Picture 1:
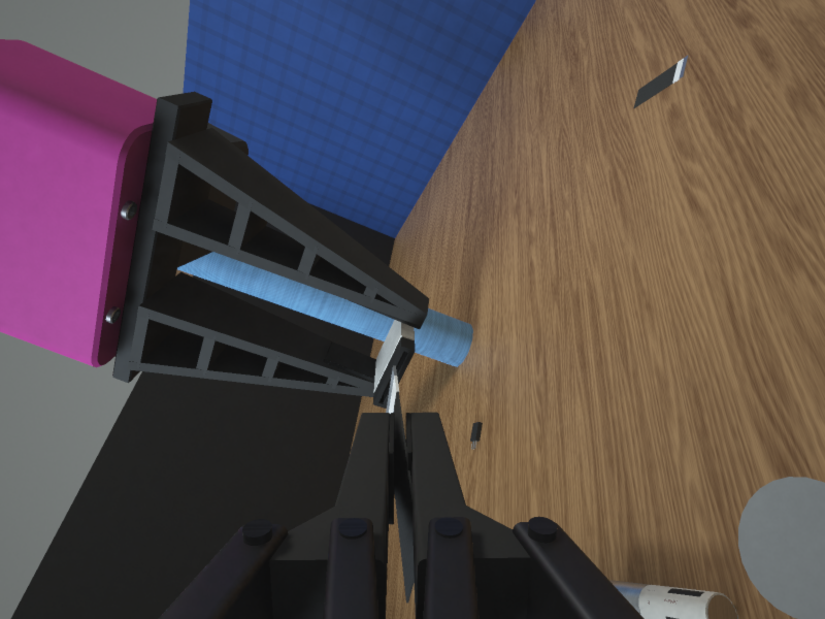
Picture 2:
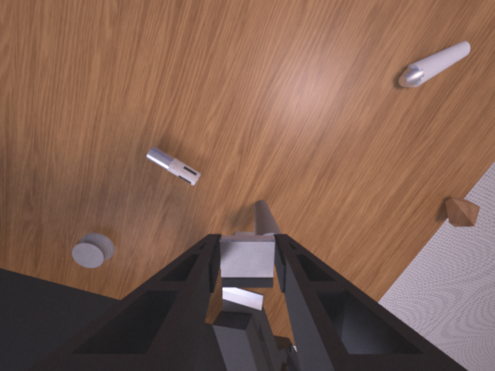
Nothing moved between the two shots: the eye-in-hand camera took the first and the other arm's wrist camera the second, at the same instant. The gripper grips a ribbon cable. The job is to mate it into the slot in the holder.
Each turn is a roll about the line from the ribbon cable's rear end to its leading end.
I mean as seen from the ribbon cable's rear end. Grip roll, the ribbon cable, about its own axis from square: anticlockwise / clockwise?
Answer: clockwise
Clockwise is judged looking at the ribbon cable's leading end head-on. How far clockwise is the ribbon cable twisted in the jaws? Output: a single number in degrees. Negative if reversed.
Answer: -7
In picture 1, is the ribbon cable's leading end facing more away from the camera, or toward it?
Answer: away
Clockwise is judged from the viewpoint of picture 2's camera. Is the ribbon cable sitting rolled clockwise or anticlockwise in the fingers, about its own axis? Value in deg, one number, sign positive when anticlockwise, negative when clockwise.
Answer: +7
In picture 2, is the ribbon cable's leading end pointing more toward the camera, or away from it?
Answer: toward
